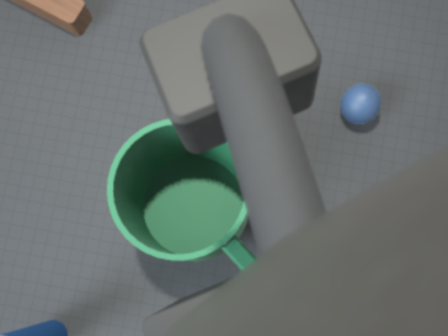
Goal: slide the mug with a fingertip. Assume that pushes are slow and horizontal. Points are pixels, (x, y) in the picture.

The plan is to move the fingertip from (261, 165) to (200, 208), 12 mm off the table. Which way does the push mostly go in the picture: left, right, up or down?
left

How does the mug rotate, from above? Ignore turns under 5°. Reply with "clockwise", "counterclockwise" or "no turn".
no turn
